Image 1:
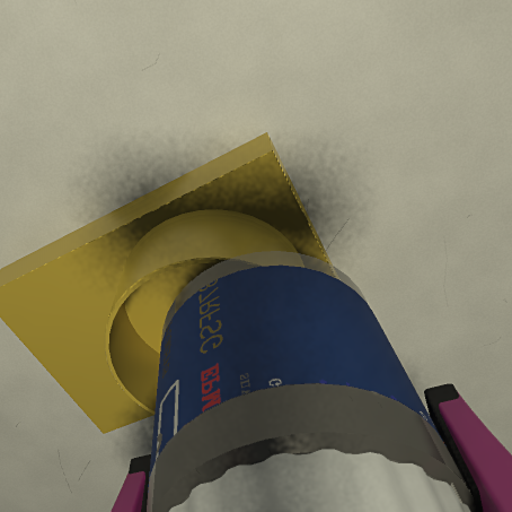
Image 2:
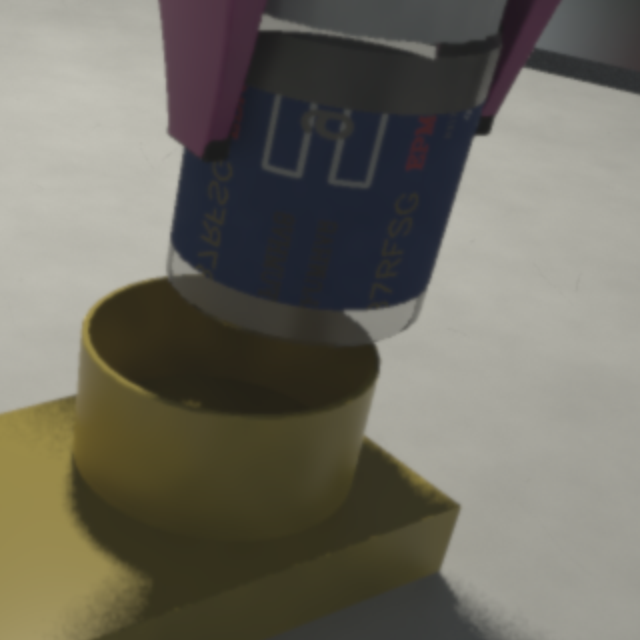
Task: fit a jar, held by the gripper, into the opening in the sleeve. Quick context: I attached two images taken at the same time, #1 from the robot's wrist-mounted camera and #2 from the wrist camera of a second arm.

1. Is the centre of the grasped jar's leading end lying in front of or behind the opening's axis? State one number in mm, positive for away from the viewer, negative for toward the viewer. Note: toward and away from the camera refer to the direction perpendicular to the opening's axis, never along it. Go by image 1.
-10.8
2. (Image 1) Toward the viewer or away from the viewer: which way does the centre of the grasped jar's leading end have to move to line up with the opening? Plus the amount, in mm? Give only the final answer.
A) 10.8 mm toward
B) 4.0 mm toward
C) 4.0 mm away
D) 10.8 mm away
D
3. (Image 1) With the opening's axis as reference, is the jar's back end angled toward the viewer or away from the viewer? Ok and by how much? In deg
toward, 1.0°
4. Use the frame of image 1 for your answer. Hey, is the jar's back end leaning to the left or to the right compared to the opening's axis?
right
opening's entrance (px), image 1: (213, 353)
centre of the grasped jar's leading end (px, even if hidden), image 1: (265, 339)
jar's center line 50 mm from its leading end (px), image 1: (296, 489)
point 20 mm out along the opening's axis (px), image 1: (213, 399)
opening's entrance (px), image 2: (230, 338)
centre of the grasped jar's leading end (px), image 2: (290, 290)
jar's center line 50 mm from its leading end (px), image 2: (339, 77)
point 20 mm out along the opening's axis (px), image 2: (242, 260)
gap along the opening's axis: 7.3 mm
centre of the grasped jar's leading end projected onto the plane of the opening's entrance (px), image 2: (285, 317)
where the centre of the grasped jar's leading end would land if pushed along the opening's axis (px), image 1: (263, 324)
